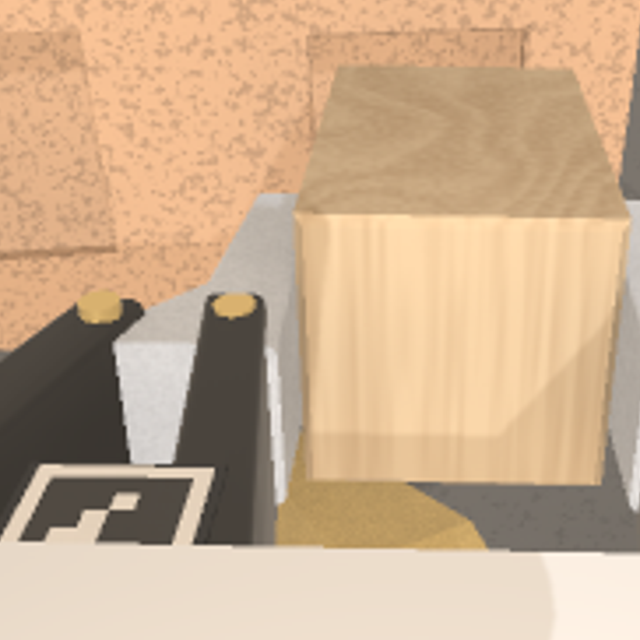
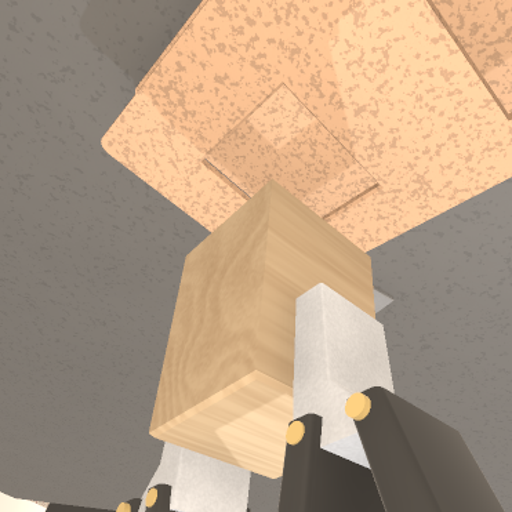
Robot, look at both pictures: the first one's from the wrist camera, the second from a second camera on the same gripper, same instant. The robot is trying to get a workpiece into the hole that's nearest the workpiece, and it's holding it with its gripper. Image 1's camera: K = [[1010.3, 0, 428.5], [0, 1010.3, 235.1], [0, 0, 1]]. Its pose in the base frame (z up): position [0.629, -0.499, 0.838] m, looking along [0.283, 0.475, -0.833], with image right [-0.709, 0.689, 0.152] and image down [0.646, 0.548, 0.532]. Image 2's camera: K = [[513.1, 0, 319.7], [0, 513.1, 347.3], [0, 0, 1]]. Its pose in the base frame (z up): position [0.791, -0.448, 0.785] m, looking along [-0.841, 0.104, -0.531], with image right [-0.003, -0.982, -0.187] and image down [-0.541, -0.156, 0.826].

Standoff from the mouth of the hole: 30 mm
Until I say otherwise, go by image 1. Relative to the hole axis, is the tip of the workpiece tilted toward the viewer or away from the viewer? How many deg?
8° away
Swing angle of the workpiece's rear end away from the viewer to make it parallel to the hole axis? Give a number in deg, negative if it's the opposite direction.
8
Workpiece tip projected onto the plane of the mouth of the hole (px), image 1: (428, 104)
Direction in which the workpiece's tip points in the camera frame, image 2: [0.00, -0.82, 0.58]
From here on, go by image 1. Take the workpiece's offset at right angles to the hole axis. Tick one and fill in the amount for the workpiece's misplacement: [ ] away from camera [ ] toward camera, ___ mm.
Toward camera, 6 mm
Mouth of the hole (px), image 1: (418, 133)
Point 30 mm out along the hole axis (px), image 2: (266, 239)
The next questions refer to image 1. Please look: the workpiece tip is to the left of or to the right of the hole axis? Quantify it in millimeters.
4 mm right
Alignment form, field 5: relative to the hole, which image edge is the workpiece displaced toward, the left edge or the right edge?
Right edge
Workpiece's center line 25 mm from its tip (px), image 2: (274, 315)
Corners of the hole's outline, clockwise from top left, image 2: (199, 163), (282, 86), (379, 187), (291, 241)
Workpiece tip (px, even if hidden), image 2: (278, 253)
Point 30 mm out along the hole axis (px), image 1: (441, 205)
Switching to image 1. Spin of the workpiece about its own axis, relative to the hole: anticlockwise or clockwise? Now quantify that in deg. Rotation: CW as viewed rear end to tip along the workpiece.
0°
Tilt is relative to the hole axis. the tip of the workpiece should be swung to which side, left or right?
left
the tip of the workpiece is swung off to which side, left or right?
right
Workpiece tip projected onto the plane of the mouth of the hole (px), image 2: (298, 191)
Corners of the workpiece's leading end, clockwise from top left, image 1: (345, 69), (564, 73), (549, 266), (350, 262)
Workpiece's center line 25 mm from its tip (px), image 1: (454, 232)
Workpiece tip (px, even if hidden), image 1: (452, 172)
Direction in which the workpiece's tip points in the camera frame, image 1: [0.01, -0.45, 0.89]
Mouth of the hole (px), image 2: (288, 175)
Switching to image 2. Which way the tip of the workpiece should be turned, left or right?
It should be turned to the right.
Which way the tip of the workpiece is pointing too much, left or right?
It points too much to the left.
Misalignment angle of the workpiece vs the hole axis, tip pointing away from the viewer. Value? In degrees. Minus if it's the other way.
6
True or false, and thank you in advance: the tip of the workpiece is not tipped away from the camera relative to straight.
False
